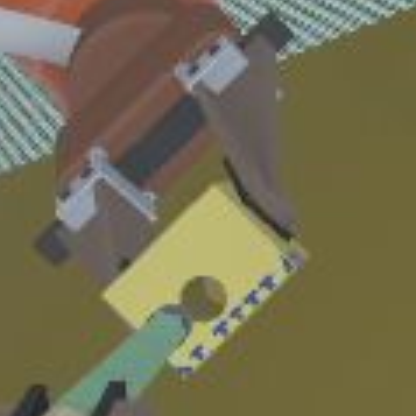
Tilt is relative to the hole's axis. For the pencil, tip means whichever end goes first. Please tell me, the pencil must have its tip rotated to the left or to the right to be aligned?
To the right.
